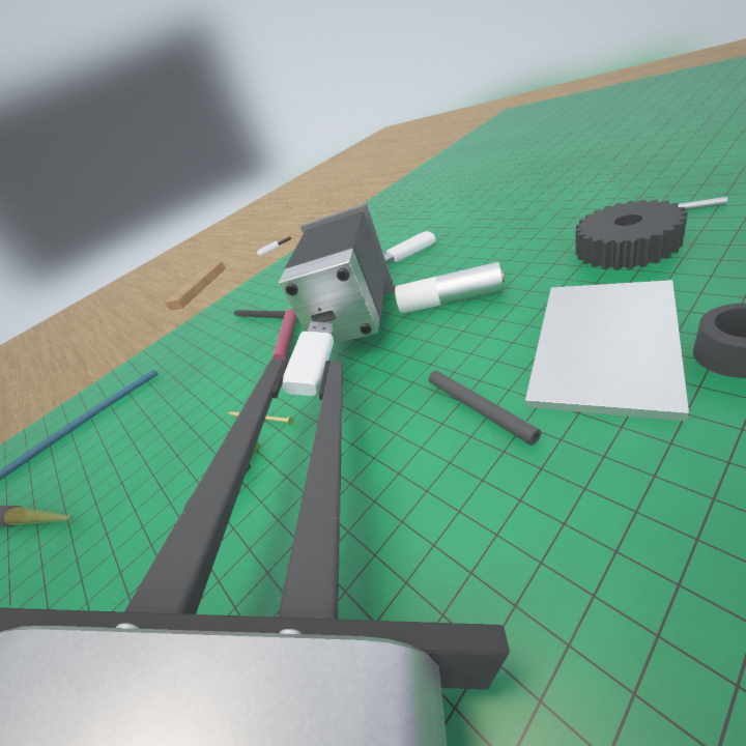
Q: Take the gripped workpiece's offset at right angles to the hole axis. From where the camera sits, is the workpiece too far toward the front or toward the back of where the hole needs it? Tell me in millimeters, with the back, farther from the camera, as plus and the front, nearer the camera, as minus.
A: +2.6 mm
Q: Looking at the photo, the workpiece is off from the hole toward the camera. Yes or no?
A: No
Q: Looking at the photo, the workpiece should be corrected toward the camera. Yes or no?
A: Yes
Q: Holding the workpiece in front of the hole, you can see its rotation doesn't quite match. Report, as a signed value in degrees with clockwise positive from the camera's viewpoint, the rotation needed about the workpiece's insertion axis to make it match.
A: -20 degrees
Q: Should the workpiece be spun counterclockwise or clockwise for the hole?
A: Counterclockwise
